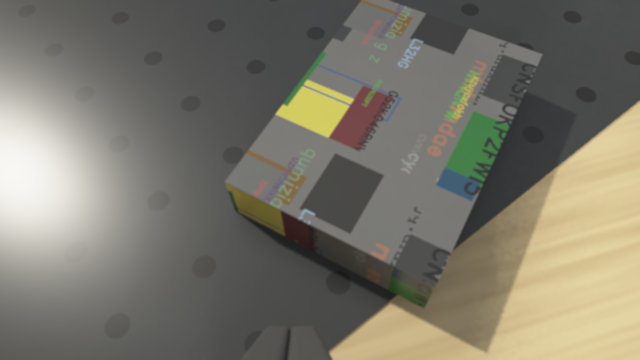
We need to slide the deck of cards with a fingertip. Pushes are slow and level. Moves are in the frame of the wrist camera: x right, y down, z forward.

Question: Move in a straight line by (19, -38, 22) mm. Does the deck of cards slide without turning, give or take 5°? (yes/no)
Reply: yes

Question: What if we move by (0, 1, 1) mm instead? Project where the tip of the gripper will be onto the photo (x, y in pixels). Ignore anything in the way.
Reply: (291, 345)
